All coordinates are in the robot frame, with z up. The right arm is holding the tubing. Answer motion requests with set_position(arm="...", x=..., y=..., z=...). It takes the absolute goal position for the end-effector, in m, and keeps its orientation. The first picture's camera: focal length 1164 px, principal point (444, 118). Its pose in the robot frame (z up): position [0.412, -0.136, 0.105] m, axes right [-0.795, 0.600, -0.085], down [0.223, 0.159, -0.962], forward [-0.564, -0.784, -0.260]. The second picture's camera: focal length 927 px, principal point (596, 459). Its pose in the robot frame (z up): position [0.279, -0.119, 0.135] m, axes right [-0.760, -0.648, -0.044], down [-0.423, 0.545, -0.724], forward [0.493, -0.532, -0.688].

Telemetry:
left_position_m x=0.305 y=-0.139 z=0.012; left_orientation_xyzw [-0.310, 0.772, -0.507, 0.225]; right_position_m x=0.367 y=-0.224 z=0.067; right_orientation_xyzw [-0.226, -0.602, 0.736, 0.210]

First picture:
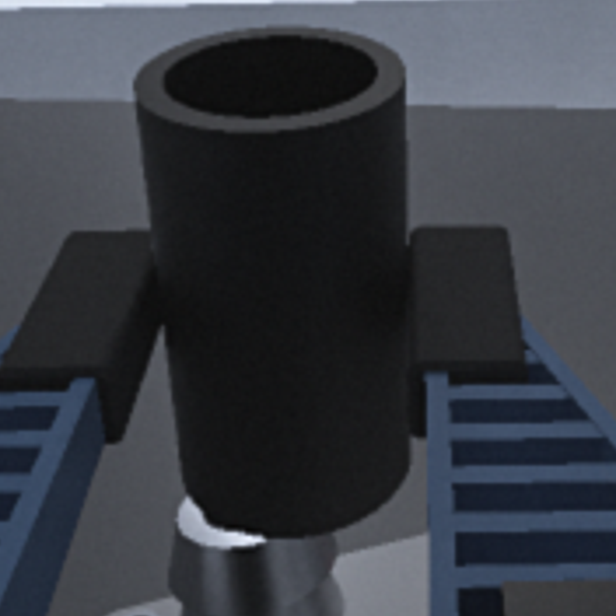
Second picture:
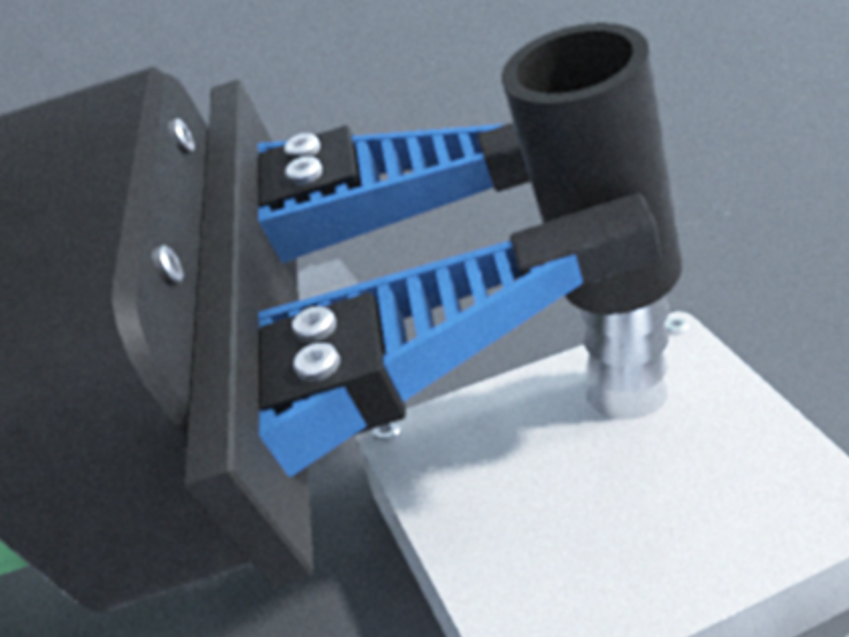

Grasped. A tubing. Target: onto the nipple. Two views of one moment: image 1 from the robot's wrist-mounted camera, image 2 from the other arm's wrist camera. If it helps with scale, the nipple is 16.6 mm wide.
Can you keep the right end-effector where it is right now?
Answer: set_position(arm="right", x=0.367, y=-0.224, z=0.067)

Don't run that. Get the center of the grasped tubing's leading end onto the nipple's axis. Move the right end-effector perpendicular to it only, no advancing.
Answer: set_position(arm="right", x=0.371, y=-0.229, z=0.067)
